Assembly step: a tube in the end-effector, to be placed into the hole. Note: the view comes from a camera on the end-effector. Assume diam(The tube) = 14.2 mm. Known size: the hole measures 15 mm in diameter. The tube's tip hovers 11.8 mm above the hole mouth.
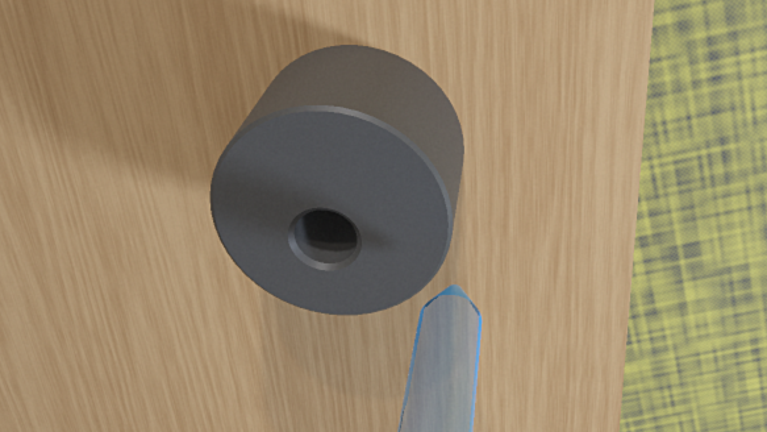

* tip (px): (454, 290)
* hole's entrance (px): (324, 239)
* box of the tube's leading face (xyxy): [447, 284, 462, 296]
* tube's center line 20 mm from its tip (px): (448, 339)
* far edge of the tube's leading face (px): (452, 296)
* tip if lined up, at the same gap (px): (315, 264)
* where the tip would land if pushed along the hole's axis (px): (458, 265)
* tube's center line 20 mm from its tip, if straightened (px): (448, 339)
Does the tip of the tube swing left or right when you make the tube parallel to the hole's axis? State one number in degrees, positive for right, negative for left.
0
